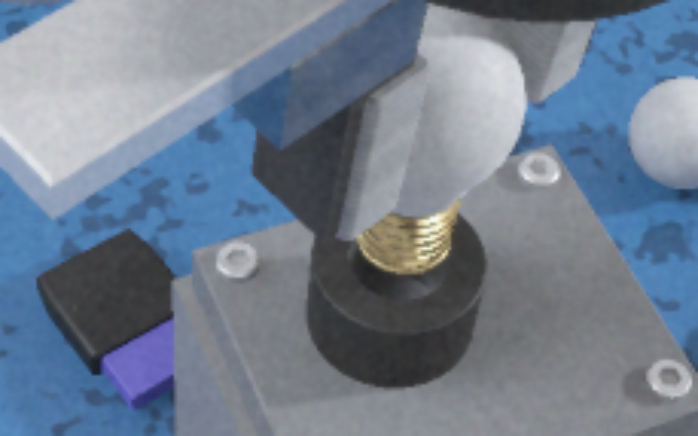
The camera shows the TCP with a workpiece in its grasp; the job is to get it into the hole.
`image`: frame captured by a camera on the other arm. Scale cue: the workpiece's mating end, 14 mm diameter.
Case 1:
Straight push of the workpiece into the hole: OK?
Yes. It's lined up and straight, so push it straight in.
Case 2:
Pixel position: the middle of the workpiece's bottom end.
(403, 237)
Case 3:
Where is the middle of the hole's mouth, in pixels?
(399, 258)
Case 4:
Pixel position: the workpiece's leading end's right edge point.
(449, 245)
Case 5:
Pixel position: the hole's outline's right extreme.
(449, 266)
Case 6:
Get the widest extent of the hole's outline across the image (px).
101
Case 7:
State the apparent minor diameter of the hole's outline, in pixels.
81
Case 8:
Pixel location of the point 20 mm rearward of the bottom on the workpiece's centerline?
(418, 148)
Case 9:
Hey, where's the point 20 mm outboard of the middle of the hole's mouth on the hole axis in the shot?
(414, 171)
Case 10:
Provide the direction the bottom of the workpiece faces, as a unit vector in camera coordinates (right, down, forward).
[-0.09, 0.62, 0.78]
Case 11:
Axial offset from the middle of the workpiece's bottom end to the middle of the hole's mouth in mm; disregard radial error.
5 mm
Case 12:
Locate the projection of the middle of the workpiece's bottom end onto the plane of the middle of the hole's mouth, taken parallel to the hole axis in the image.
(399, 258)
